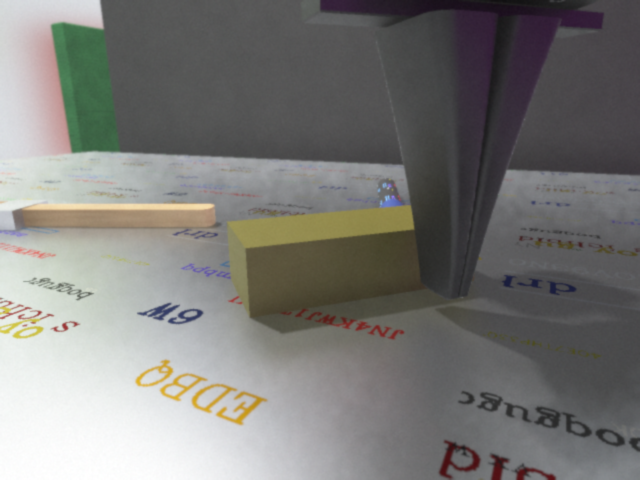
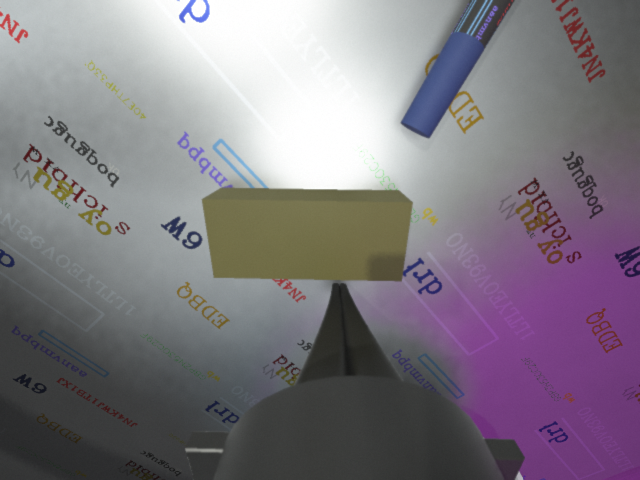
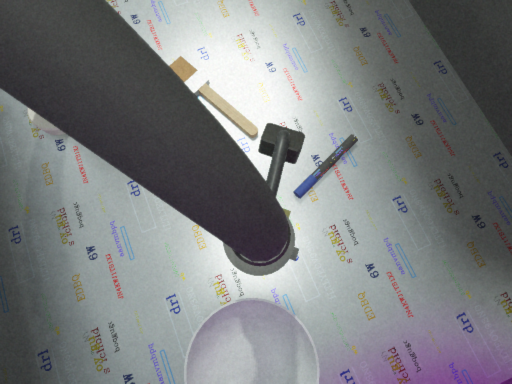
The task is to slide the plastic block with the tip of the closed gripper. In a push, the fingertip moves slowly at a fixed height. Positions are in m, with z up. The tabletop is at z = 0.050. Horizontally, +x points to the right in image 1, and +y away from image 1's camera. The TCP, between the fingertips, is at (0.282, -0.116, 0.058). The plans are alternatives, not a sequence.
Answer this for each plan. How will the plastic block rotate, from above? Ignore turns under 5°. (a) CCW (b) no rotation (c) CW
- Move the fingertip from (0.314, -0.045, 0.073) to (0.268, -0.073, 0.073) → b
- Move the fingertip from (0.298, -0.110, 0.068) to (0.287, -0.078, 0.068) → a
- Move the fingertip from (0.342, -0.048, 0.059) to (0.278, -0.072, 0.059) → b
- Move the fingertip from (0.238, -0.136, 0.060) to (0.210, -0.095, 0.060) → c
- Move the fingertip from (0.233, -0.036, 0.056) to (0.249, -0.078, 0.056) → b
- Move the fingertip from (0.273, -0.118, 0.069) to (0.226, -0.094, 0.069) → c
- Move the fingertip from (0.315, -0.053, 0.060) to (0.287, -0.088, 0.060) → c
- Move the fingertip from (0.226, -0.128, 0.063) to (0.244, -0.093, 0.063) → c
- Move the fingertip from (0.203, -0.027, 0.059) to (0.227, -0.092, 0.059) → a
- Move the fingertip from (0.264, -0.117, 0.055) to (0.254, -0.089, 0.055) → b
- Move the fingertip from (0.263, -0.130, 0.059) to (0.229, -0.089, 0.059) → c
